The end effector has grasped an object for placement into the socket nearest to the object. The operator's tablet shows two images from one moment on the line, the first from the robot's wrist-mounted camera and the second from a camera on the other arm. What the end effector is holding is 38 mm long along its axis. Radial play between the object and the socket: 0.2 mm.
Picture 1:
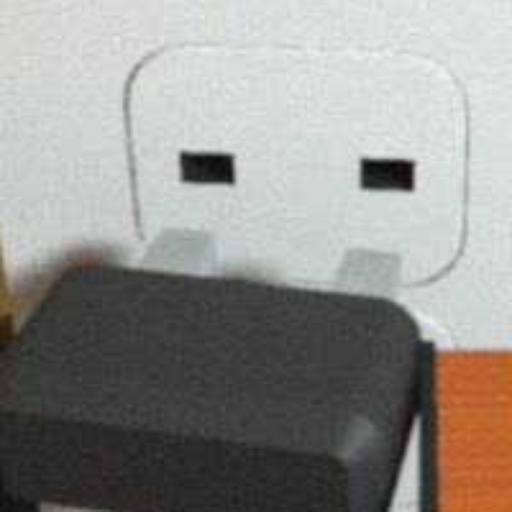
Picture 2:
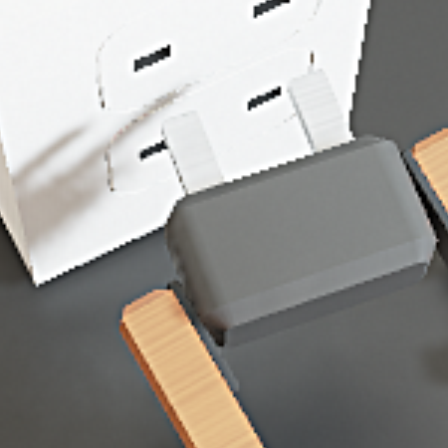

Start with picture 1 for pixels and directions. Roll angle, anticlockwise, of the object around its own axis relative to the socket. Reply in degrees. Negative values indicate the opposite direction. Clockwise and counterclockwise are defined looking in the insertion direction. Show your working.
Across its leading end, its midline runs from [166, 239] to [402, 265]
Matched to the socket, that would run from [166, 239] to [402, 265]
So it's rolled about 0°
So: 0
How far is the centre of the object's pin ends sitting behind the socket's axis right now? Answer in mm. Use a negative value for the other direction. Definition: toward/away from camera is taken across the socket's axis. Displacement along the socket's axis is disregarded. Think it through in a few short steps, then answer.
Picture 1: leading end at [282, 252], socket at [297, 171]
Picture 2: leading end at [241, 98], socket at [211, 31]
Let g be the gap along the axis, d the offset away from picture 1's camera, and s the offset to the right in picture 1
s ≈ 0.8 mm
In picture 1 it looks 9.4 mm out along the axis: 0.52 g + 0.86 d = 9.4
In picture 2 it looks 11.9 mm out along the axis: 0.92 g + 0.36 d + 0.19 s = 11.9
Solving: g = 11.1 mm, d = 4.2 mm
So: +4.2
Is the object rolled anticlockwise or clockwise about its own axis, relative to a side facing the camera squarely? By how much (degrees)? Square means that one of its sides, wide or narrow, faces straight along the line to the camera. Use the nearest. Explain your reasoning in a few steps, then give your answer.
Across its leading end, its midline runs from [166, 239] to [402, 265]
Square to the camera, that would run from [172, 198] to [392, 306]
So it's rolled about 24° anticlockwise
So: 24° anticlockwise
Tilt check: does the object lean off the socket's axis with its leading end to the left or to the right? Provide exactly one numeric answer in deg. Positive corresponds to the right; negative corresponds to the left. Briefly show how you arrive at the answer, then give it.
Leading end at [282, 252]
30 mm back along its center line: [198, 421]
If it were straight, that would be at [237, 425]
The difference has a component of 38.8 px to the left
At about 10.44 px/mm, that's 38.8 / 10.44 = 3.7 mm
Its rear end leans asin(3.7 / 30) = 7° that way, so its leading end points to the right
So: +7
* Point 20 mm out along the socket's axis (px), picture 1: [272, 264]
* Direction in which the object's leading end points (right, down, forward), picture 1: [0.19, -0.43, 0.88]
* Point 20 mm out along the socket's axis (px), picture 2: [269, 131]
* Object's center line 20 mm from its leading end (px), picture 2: [284, 205]
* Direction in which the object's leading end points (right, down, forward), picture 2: [-0.34, -0.87, 0.34]
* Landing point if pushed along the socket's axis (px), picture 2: [210, 43]
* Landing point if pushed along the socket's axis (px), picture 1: [295, 201]
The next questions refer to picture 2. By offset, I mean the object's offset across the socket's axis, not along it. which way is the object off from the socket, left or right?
left
